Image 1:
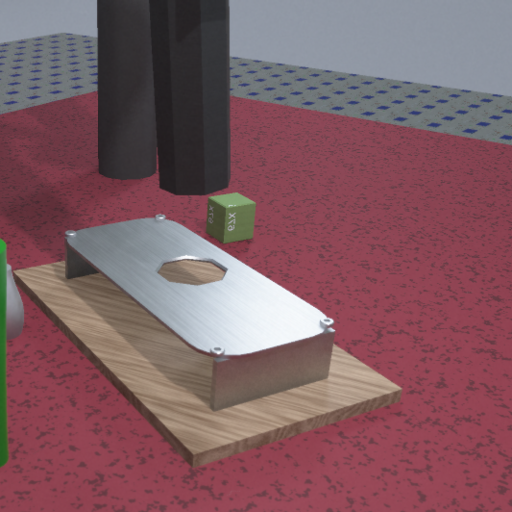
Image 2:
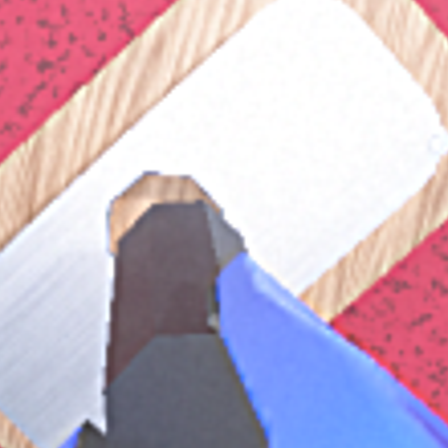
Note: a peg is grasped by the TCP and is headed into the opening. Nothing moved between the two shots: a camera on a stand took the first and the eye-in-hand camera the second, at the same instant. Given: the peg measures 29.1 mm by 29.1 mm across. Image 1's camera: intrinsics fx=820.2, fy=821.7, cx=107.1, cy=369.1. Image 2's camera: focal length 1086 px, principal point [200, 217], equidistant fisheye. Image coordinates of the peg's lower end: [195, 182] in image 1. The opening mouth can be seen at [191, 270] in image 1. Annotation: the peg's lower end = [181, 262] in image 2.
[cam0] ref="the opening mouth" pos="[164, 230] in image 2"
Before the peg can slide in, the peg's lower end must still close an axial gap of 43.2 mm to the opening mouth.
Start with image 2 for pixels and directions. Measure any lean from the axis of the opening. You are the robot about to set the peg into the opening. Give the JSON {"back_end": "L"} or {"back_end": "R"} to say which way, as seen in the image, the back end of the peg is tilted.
{"back_end": "R"}
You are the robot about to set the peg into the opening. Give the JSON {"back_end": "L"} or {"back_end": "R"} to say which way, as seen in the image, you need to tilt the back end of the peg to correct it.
{"back_end": "L"}
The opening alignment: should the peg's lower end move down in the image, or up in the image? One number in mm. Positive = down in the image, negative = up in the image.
+0.5
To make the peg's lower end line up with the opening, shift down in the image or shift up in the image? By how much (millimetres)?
0.5 mm down
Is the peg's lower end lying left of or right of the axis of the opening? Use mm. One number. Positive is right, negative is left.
+5.8
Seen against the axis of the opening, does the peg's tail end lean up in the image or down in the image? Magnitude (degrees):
4° down
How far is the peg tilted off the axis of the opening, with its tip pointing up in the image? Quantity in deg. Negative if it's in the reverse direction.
+4
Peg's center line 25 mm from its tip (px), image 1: [193, 124]
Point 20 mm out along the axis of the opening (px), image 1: [193, 229]
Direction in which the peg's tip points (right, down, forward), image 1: [0.09, 0.84, 0.54]
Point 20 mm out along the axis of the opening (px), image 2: [161, 245]
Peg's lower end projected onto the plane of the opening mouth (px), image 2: [186, 228]
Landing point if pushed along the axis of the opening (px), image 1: [190, 275]
